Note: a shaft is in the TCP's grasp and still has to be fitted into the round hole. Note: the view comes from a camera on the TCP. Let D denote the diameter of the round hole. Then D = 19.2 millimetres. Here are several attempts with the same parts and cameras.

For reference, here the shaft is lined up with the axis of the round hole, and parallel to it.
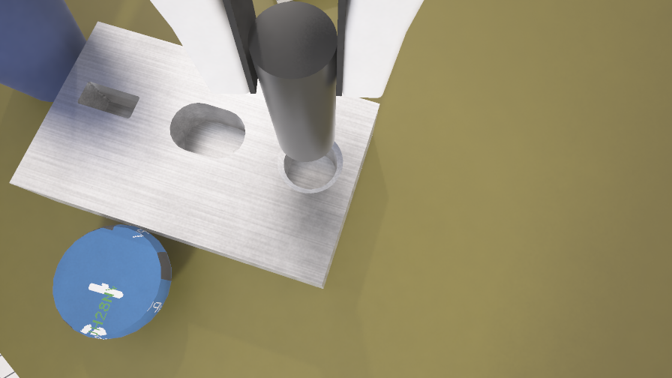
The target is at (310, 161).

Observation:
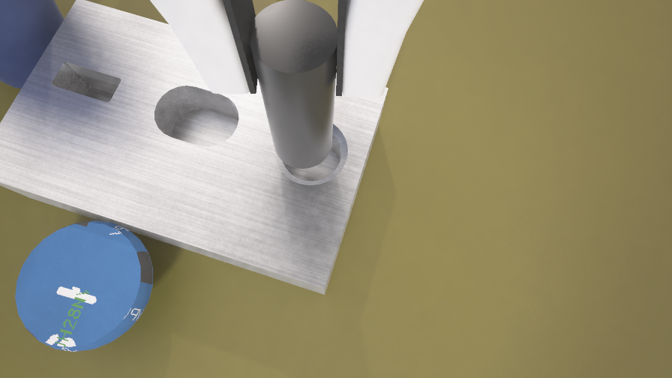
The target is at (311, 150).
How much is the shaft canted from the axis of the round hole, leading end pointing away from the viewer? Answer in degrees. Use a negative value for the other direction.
-2

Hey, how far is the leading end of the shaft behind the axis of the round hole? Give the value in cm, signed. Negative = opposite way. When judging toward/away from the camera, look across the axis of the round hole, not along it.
-0.05
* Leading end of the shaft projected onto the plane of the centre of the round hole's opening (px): (304, 152)
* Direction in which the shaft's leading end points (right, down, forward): [-0.03, 0.33, 0.94]

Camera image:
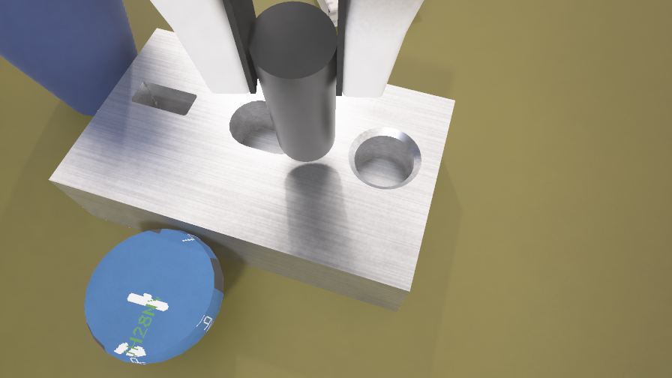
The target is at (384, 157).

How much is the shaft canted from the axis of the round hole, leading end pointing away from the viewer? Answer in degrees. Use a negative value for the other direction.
12

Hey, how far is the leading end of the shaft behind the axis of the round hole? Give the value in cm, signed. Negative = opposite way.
0.05
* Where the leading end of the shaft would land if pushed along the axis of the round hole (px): (308, 152)
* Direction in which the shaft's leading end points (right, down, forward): [-0.01, 0.27, 0.96]
